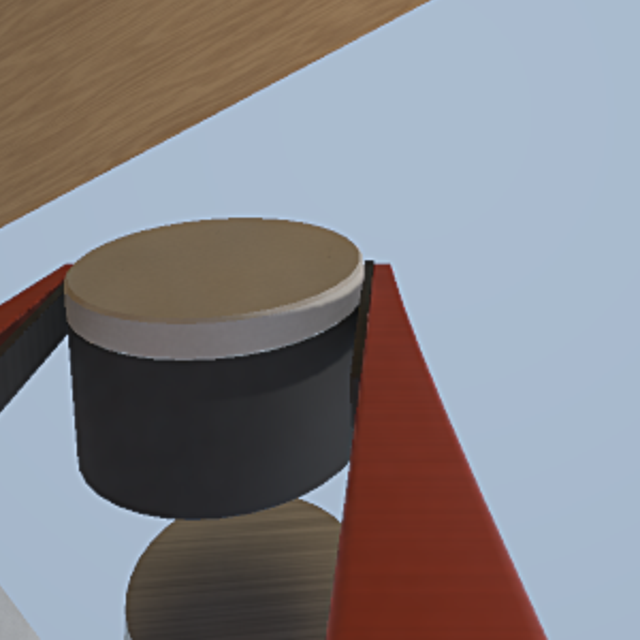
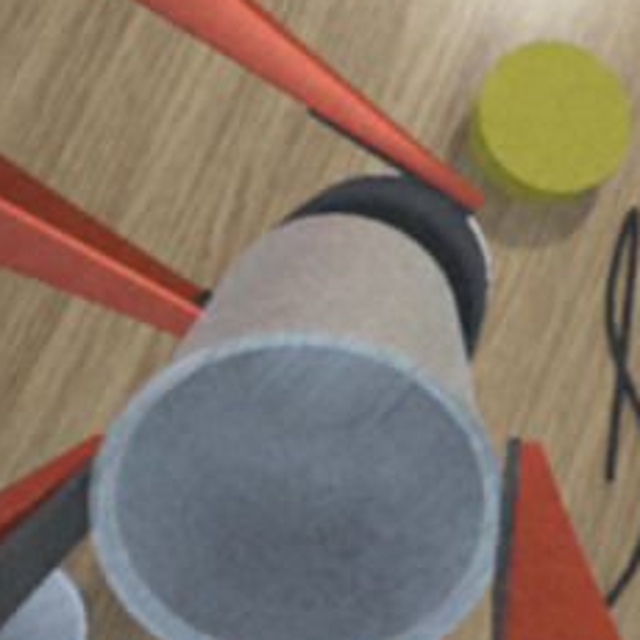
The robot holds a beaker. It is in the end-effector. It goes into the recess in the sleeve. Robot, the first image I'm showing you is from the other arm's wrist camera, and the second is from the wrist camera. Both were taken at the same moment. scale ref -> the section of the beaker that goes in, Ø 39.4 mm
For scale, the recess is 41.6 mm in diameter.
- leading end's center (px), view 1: (249, 583)
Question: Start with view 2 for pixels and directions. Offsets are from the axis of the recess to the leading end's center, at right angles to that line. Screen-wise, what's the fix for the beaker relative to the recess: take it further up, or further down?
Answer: Take it further down on the screen.
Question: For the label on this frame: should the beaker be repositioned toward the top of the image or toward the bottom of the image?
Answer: Bottom
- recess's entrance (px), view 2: (363, 309)
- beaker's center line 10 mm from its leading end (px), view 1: (249, 627)
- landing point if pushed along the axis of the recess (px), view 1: (244, 438)
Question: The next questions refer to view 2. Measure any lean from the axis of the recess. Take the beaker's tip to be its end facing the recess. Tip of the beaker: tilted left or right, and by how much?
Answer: Left by 6°
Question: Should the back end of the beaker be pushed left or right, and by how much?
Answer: Left, 6°
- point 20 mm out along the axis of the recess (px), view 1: (231, 542)
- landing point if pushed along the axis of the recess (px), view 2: (364, 290)
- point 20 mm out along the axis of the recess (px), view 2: (344, 338)
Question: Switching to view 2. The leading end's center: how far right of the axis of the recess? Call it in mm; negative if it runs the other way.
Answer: +0.3
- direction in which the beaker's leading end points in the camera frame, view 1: [0.07, -0.94, -0.34]
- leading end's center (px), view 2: (338, 327)
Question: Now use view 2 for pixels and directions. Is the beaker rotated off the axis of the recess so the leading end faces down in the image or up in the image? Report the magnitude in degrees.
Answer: up, 9°
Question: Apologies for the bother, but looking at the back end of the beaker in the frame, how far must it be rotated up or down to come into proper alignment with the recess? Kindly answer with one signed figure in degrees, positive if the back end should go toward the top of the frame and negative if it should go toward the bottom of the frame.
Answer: +9°
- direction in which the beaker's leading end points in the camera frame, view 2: [-0.08, -0.35, 0.93]
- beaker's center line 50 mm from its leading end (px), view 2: (306, 492)
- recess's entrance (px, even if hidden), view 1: (226, 432)
